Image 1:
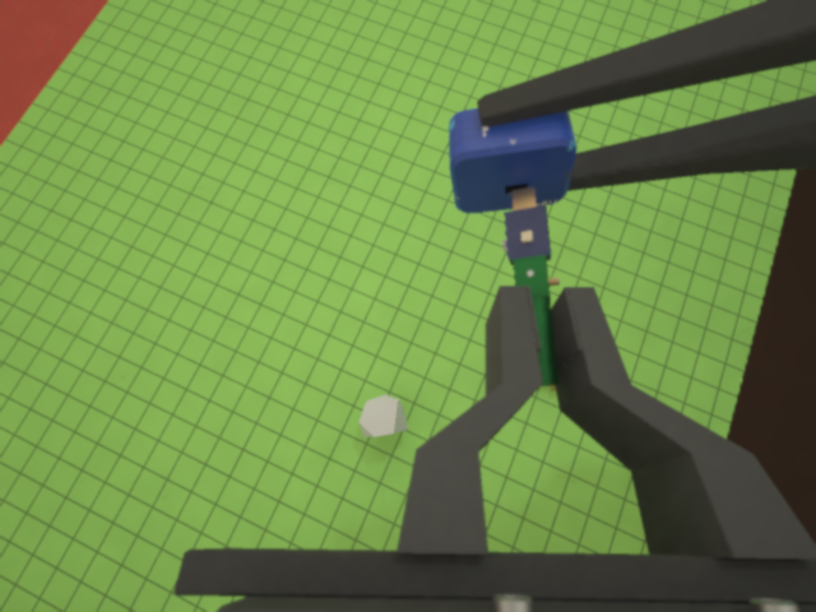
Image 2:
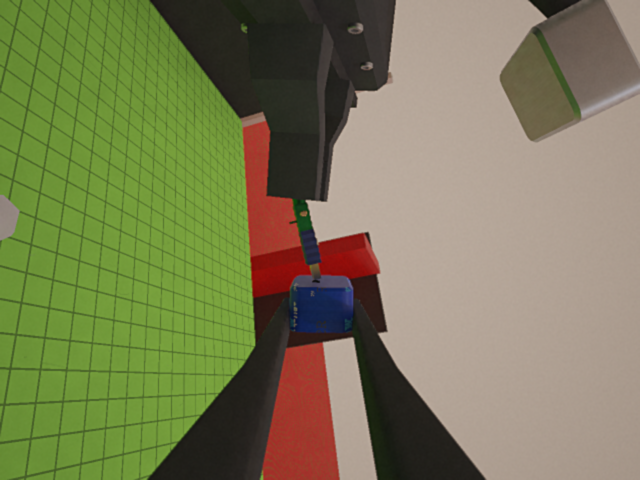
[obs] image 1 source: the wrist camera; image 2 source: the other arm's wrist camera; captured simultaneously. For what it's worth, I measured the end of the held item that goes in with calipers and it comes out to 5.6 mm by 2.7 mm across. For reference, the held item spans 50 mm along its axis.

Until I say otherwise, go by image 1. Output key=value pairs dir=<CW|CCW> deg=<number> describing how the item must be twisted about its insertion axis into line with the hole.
dir=CW deg=9

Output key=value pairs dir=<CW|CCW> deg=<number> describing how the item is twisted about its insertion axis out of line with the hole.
dir=CCW deg=9

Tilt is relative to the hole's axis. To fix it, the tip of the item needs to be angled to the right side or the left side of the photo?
It needs to be angled to the left side.

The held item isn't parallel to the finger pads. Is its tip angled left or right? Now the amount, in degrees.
Left, 2 degrees

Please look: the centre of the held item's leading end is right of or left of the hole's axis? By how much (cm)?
Right, 0.17 cm

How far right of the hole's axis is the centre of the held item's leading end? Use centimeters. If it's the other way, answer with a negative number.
0.17

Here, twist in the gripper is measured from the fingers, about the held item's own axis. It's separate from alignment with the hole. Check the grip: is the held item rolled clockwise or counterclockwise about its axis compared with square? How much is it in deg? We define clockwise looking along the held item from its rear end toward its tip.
Counterclockwise, 22 degrees

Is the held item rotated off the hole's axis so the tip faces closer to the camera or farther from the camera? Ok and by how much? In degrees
Closer, 14 degrees

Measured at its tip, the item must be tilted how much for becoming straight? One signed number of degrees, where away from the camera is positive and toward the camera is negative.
+14°

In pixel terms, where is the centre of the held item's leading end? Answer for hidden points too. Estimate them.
(523, 191)

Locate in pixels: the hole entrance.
(516, 188)

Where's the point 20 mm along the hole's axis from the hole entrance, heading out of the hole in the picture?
(523, 251)

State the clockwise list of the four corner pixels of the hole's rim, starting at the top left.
(504, 186), (528, 183), (527, 191), (504, 194)

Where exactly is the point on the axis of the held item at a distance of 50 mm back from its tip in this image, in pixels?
(541, 385)

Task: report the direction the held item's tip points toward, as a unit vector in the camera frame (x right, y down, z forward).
[-0.02, -0.98, 0.22]

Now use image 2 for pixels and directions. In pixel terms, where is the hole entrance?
(316, 281)

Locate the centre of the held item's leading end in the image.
(316, 278)

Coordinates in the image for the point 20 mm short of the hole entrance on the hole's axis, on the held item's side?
(316, 230)

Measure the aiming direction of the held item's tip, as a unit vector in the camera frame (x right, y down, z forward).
[0.23, 0.97, 0.03]

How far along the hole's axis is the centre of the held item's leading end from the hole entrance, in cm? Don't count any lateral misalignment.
0.14 cm

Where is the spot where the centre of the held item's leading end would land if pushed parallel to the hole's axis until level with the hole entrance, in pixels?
(316, 282)

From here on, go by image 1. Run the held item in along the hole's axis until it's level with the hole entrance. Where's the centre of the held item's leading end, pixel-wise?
(522, 187)

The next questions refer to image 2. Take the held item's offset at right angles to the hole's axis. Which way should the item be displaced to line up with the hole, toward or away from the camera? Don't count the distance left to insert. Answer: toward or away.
away

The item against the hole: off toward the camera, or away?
toward the camera
